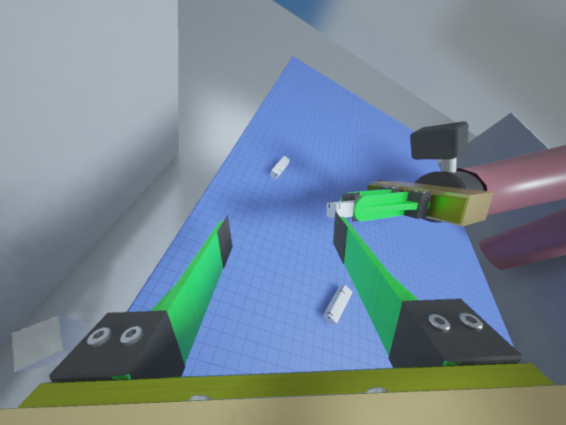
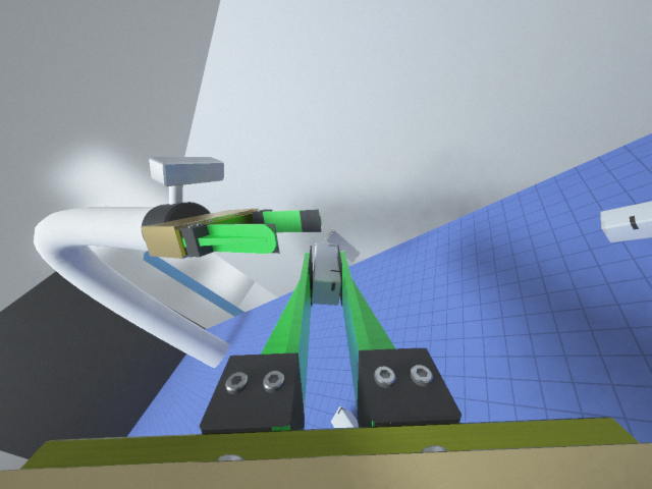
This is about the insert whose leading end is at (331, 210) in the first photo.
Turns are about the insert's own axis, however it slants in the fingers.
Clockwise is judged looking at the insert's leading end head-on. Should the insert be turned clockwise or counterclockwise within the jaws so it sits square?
clockwise
